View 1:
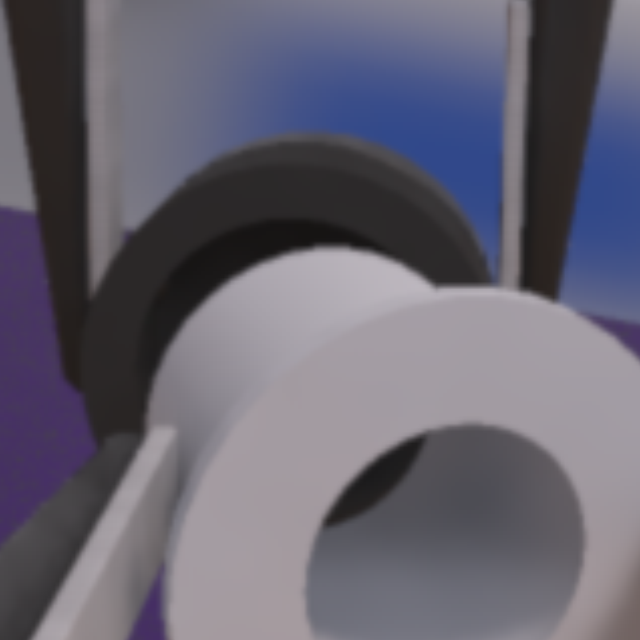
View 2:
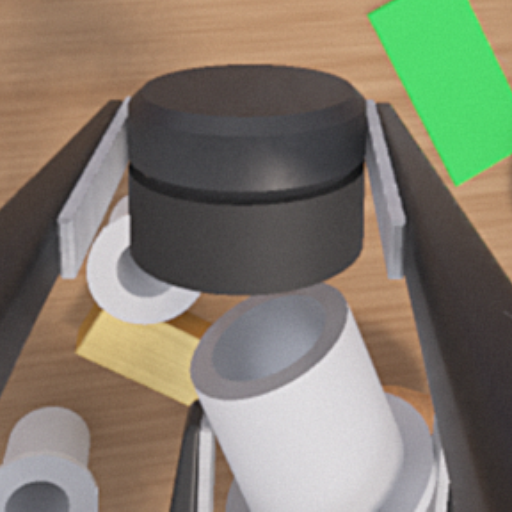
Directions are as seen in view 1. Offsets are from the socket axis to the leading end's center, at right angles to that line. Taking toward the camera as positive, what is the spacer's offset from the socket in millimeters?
1.6 mm

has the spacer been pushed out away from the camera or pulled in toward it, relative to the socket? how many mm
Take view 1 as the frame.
pulled in toward the camera, 1.6 mm

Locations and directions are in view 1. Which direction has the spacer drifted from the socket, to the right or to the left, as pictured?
It has drifted to the right.

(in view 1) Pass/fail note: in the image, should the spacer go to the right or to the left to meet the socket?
To the left

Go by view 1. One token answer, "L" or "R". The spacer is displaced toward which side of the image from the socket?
R

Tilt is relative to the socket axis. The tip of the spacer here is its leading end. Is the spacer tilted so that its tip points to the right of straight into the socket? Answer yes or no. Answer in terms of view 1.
no

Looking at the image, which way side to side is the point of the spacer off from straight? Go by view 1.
Left
